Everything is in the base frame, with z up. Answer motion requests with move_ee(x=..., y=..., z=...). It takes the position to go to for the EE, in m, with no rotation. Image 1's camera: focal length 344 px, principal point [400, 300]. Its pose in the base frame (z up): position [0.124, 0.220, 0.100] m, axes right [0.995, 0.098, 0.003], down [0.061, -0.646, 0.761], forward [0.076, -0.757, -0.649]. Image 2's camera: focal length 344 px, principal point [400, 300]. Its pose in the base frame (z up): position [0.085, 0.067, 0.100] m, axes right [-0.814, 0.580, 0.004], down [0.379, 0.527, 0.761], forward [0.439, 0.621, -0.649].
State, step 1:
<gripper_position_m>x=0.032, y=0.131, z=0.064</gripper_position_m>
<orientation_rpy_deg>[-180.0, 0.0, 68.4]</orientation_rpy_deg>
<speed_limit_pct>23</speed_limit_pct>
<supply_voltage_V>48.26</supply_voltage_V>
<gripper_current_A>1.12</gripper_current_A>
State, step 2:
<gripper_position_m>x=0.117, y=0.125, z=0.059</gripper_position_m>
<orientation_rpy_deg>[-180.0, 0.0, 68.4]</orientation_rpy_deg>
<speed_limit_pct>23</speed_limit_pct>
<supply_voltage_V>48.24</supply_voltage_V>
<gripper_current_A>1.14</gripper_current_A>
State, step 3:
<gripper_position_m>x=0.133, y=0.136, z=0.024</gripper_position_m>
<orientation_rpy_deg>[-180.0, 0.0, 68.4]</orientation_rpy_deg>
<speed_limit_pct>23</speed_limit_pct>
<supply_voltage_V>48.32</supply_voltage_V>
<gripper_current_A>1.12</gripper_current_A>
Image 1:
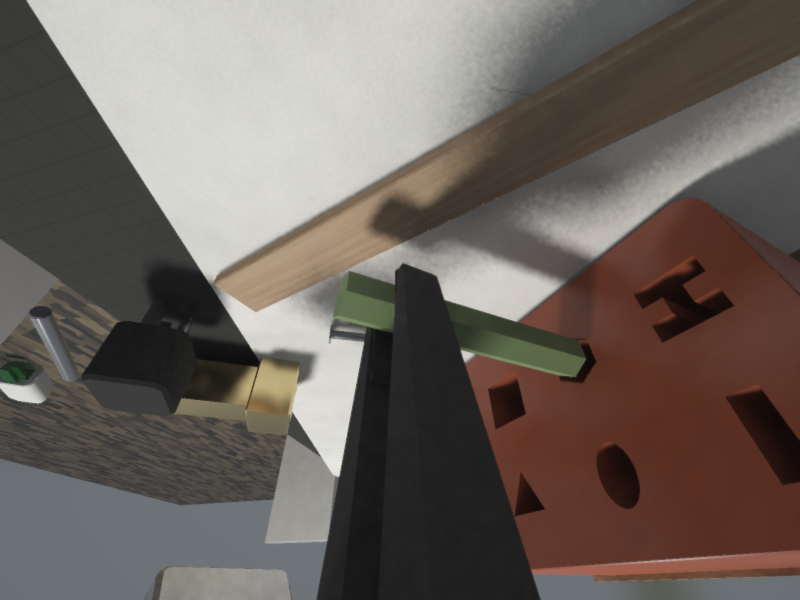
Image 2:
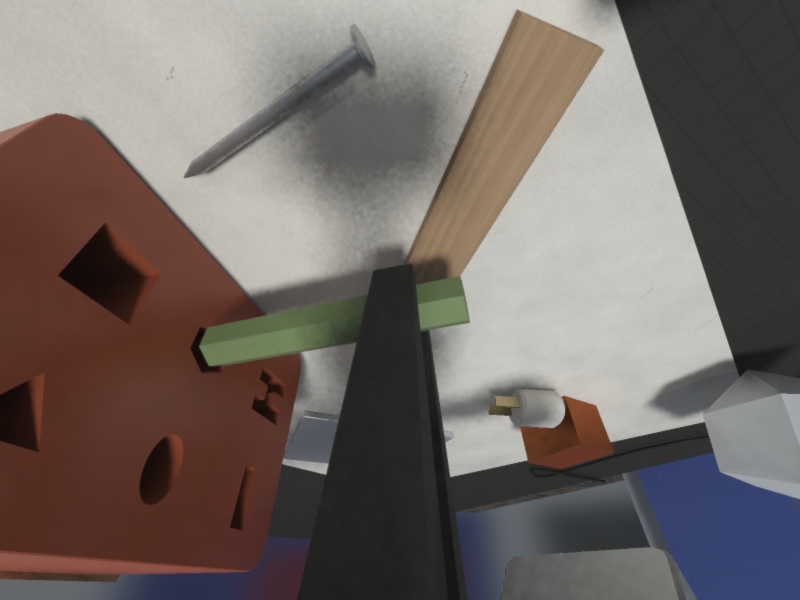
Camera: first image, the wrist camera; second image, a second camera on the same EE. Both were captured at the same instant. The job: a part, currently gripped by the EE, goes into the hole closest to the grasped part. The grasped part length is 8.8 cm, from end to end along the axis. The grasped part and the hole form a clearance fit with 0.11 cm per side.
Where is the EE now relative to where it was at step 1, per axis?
x=0.101, y=0.005, z=-0.040
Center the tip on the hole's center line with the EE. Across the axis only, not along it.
move_ee(x=0.133, y=0.136, z=0.025)
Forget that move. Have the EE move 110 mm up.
move_ee(x=0.133, y=0.136, z=0.134)
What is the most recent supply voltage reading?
48.32 V
